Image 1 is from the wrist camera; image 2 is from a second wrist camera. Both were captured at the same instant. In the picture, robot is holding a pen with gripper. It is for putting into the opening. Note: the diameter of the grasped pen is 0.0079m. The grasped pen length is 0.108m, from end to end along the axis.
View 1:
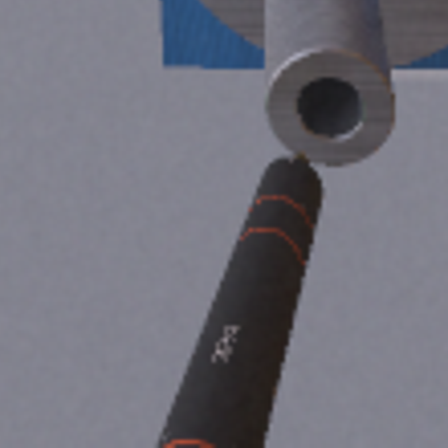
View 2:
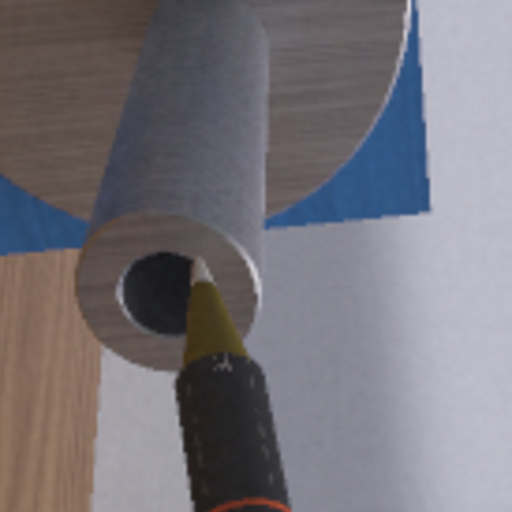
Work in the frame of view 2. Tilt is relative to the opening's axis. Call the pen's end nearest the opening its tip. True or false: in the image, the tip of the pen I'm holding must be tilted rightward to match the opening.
True
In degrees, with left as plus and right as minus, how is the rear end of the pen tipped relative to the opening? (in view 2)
-13°
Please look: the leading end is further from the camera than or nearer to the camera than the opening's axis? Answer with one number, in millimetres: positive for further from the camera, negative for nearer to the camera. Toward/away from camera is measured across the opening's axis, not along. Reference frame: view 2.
-5.9
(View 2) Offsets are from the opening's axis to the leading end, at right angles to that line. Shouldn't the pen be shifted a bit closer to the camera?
No
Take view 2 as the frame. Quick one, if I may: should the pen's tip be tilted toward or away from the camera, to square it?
Away
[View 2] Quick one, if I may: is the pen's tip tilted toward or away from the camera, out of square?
Toward
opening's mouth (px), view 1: (330, 109)
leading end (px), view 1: (303, 154)
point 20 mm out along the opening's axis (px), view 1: (338, 215)
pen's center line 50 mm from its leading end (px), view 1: (254, 309)
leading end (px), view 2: (198, 259)
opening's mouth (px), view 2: (168, 296)
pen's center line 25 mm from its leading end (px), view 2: (236, 477)
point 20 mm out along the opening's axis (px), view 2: (151, 408)
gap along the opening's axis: 2.7 mm
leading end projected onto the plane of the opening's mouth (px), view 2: (199, 246)
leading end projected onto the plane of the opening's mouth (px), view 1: (302, 141)
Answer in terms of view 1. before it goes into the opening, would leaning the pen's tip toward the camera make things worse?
no
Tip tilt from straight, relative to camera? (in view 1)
21° away from the camera.
